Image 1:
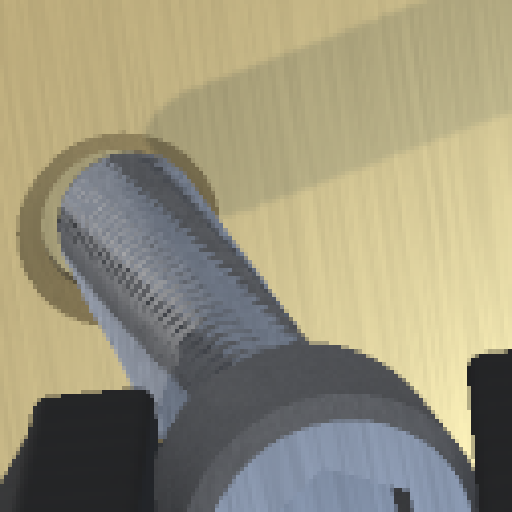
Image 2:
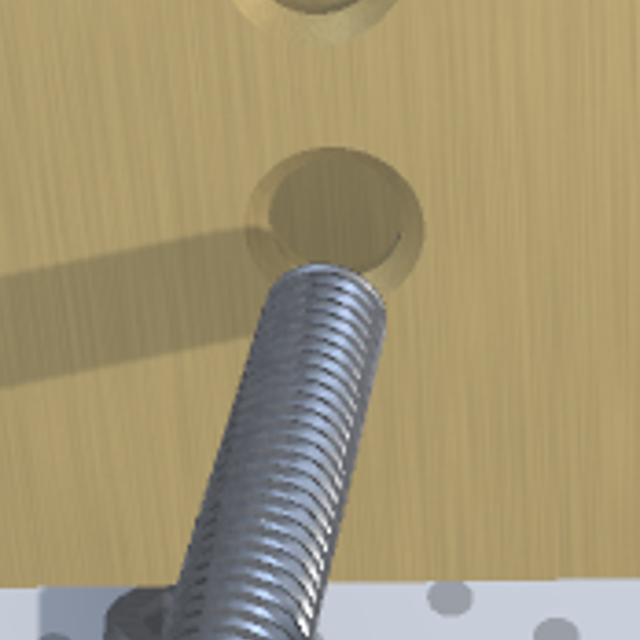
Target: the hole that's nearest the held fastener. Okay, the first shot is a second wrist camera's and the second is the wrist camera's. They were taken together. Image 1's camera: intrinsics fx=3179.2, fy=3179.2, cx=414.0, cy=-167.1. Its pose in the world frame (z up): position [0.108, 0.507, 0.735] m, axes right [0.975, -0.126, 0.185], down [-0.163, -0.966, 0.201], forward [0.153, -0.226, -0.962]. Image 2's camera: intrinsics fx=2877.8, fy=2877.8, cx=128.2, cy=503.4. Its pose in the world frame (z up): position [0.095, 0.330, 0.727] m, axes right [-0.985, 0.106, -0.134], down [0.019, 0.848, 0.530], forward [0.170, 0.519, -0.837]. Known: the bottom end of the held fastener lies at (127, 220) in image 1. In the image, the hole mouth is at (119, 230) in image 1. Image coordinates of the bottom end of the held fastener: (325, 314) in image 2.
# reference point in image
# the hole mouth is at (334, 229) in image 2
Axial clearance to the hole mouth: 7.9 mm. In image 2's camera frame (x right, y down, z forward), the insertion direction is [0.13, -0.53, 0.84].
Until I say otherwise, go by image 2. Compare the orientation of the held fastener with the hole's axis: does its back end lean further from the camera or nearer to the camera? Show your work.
Leading end at (325, 314)
30 mm back along its center line: (263, 541)
If it were straight, that would be at (292, 521)
The difference has a component of 25.9 px further from the camera
At about 12.14 px/mm, that's 25.9 / 12.14 = 2.1 mm
Its back end leans asin(2.1 / 30) = 4° that way, so its leading end points nearer to the camera
Final answer: further
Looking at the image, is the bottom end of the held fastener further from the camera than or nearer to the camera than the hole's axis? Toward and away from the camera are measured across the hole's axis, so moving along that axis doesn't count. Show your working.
Image 2: leading end at (325, 314), hole at (334, 229)
Image 1: leading end at (127, 220), hole at (119, 230)
Let g be the gap along the axis, d the offset away from image 2's camera, and s the offset to the right in image 2
s ≈ 0.4 mm
In image 2 it looks 6.6 mm out along the axis: 0.45 g + 0.89 d = 6.6
In image 1 it looks -0.5 mm out along the axis: 0.33 g - 0.89 d - 0.31 s = -0.5
Solving: g = 8.0 mm, d = 3.4 mm
Final answer: further
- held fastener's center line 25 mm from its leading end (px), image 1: (193, 324)
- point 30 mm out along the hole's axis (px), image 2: (302, 420)
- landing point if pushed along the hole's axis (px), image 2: (333, 267)
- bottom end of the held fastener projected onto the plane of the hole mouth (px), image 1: (116, 184)
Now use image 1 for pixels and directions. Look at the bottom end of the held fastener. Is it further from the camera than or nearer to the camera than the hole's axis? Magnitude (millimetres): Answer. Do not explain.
3.3 mm nearer
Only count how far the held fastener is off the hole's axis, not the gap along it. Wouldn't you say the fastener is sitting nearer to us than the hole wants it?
Yes
